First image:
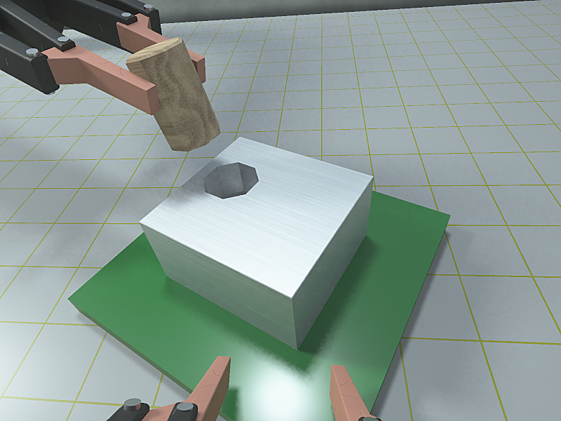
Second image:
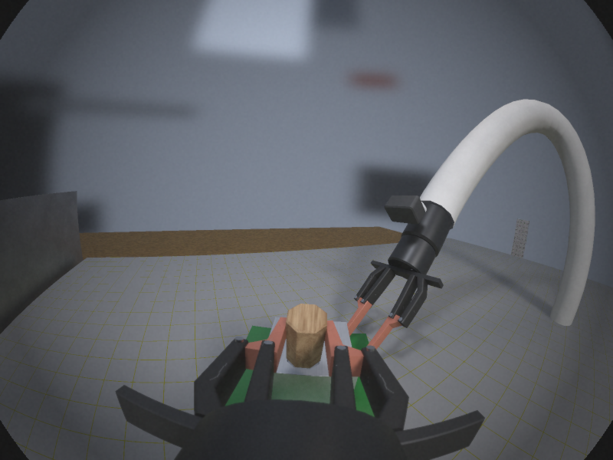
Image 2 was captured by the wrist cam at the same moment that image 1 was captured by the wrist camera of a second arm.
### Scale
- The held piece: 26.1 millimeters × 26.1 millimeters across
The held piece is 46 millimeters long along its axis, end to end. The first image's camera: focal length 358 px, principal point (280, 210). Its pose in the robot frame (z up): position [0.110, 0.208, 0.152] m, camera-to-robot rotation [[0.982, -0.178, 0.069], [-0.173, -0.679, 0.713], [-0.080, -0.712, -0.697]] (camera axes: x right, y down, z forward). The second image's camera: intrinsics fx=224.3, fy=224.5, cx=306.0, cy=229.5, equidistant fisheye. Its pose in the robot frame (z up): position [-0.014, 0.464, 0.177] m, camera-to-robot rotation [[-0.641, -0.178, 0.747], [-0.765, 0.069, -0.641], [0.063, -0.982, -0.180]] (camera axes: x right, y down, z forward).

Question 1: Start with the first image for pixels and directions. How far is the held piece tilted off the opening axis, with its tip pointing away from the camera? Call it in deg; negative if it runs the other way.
-11
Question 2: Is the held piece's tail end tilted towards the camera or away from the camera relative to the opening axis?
Away
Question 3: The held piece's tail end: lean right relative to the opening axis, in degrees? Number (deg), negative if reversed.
-10
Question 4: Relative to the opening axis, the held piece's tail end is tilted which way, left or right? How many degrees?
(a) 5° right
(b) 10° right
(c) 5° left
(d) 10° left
d
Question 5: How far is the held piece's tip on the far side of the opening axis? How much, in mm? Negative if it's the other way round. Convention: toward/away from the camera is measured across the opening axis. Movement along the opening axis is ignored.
13.2
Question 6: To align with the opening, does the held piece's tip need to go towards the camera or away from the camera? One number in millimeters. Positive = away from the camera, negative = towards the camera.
-13.2
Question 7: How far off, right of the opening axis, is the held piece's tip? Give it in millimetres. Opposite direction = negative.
-11.7
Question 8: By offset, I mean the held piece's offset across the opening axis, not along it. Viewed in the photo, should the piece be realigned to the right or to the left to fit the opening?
Right
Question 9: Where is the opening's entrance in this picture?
(230, 179)
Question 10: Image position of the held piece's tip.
(197, 139)
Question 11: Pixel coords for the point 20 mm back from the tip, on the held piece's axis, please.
(179, 102)
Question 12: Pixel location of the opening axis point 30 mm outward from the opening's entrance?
(219, 131)
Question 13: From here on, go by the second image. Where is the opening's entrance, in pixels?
(303, 358)
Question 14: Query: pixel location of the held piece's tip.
(303, 354)
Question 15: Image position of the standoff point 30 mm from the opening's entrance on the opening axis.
(305, 332)
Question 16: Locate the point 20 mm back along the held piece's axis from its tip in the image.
(305, 340)
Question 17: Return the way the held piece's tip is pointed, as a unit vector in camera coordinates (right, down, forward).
[-0.06, 0.91, 0.42]
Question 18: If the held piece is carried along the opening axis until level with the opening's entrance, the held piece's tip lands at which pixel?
(302, 372)
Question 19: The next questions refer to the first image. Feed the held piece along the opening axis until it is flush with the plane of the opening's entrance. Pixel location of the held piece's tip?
(206, 170)
